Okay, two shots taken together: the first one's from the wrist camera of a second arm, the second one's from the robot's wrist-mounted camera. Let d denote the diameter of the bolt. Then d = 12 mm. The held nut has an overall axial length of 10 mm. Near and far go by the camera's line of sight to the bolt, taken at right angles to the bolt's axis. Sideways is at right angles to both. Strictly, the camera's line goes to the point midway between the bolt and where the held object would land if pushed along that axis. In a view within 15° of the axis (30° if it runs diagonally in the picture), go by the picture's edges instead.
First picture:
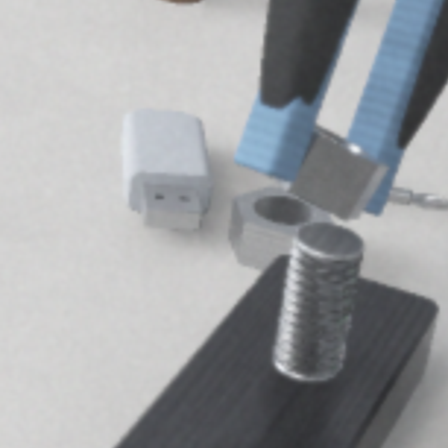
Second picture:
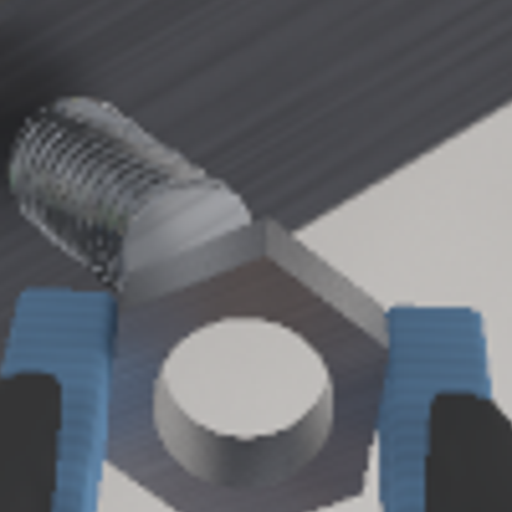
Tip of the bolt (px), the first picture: (330, 238)
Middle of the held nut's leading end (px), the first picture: (301, 191)
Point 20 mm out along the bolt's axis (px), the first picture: (350, 127)
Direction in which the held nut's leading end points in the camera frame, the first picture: [-0.48, 0.85, 0.21]
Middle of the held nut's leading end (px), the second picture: (246, 357)
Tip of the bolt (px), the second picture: (189, 256)
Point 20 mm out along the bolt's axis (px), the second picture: (313, 352)
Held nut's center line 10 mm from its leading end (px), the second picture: (243, 404)
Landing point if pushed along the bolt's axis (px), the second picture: (209, 327)
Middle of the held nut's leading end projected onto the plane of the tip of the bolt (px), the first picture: (295, 226)
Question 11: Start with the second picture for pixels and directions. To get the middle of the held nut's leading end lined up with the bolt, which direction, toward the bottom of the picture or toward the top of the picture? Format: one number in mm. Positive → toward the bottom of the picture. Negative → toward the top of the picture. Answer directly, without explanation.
-3.3
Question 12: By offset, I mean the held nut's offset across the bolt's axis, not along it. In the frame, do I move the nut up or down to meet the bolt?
up
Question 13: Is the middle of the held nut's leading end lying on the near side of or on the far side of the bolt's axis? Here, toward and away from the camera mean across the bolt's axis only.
Far side
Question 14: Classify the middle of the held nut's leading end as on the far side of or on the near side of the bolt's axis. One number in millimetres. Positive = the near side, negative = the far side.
-5.4
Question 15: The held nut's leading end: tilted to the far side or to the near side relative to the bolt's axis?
Far side
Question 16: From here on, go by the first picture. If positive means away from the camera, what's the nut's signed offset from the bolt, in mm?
+2.3 mm
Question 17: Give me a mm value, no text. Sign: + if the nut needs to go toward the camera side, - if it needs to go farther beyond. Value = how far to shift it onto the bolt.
2.3
